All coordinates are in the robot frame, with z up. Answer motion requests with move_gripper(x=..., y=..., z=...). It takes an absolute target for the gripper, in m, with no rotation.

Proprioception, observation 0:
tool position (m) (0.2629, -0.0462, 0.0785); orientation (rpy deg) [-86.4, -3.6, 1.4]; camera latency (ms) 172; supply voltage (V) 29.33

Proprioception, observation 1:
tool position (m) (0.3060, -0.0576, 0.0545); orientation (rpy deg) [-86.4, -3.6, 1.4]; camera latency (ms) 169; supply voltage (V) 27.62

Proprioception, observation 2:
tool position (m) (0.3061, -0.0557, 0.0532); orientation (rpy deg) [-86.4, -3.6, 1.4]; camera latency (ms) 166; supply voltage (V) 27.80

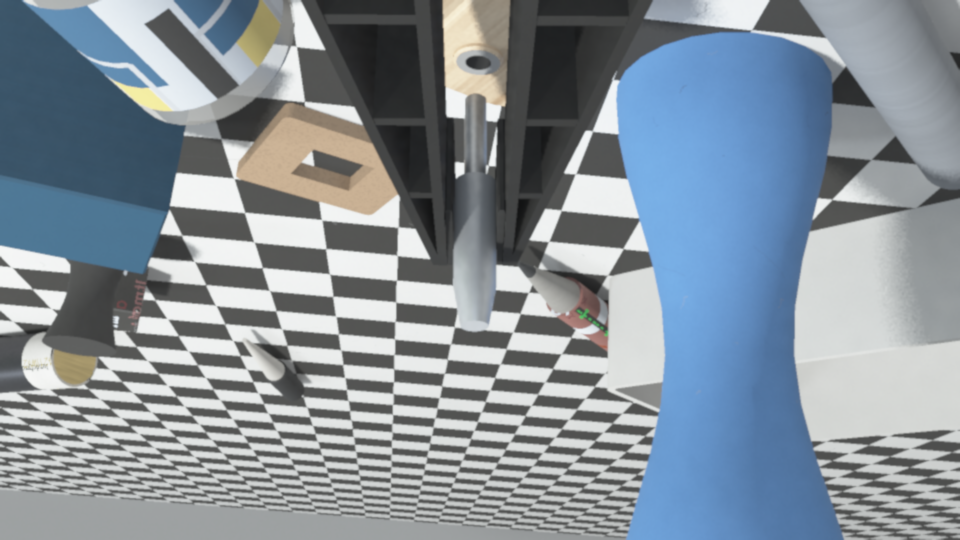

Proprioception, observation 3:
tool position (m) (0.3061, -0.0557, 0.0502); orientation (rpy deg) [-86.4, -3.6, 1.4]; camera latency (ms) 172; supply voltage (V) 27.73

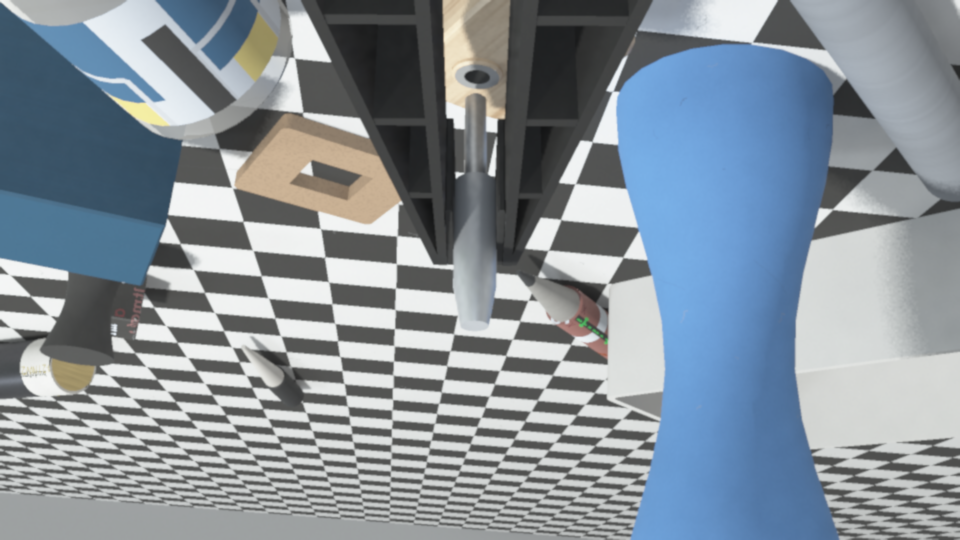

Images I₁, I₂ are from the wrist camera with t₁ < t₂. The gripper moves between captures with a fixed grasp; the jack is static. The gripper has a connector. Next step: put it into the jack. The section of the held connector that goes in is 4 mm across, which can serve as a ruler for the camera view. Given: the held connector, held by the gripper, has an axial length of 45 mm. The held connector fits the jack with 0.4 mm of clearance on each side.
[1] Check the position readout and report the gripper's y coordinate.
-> -0.0557
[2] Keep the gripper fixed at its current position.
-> move_gripper(x=0.3061, y=-0.0557, z=0.0502)
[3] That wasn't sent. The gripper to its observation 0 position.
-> move_gripper(x=0.2629, y=-0.0462, z=0.0785)
